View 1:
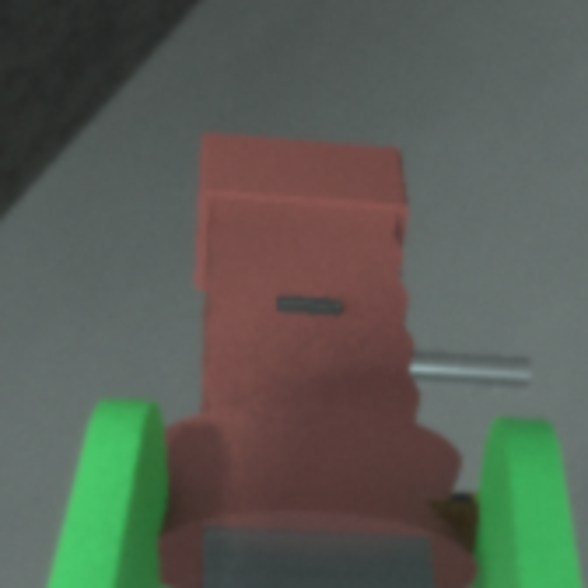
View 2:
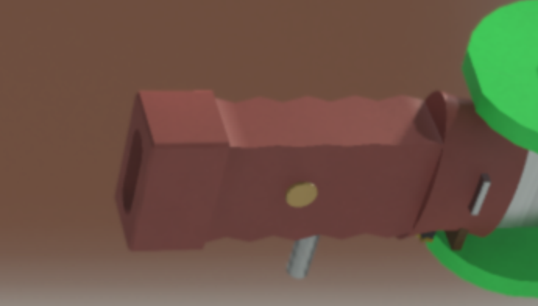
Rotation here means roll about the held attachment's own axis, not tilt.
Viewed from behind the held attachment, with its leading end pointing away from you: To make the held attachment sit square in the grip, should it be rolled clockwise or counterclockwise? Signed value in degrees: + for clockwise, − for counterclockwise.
-3.9
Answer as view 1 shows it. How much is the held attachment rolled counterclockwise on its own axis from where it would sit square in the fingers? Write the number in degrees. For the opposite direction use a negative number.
-3.9
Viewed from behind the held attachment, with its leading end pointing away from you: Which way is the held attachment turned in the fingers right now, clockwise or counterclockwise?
clockwise
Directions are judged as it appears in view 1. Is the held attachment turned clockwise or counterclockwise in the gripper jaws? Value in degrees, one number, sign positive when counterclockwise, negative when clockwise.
-3.9
